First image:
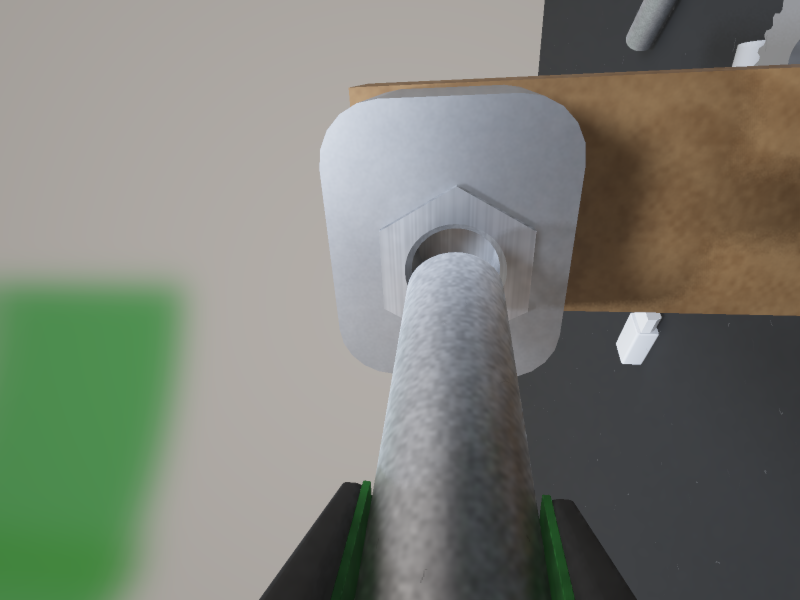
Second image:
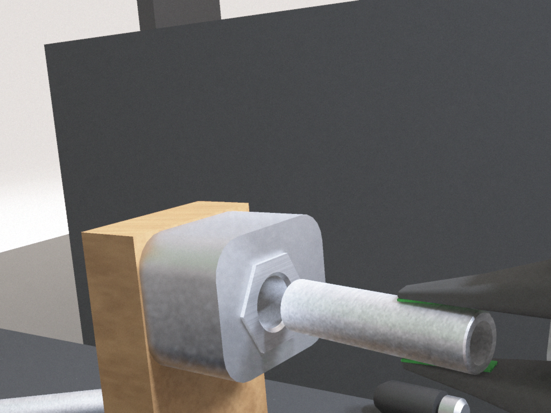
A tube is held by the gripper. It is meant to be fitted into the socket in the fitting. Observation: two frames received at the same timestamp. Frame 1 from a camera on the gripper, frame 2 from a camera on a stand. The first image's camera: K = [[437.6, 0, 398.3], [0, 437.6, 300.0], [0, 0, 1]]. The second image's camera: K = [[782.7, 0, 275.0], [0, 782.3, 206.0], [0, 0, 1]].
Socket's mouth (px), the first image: [455, 272]
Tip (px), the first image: [454, 294]
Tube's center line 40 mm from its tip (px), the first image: [452, 501]
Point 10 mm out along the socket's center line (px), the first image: [454, 295]
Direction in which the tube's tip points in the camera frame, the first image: [0.11, -0.58, 0.81]
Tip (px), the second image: [298, 305]
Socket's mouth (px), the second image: [275, 302]
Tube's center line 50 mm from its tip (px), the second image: [428, 332]
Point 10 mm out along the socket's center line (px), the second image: [300, 305]
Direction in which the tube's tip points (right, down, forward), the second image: [-0.72, -0.06, 0.69]
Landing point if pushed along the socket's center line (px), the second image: [275, 302]
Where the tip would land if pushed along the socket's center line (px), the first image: [455, 272]

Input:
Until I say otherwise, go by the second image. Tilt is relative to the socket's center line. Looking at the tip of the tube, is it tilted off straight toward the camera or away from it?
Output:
Away

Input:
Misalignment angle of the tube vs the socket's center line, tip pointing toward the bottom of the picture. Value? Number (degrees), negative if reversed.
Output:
-3

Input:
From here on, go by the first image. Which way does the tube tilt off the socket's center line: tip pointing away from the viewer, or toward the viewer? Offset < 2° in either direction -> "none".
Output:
Toward

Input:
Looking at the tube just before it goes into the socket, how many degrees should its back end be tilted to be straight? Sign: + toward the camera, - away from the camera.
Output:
+7°
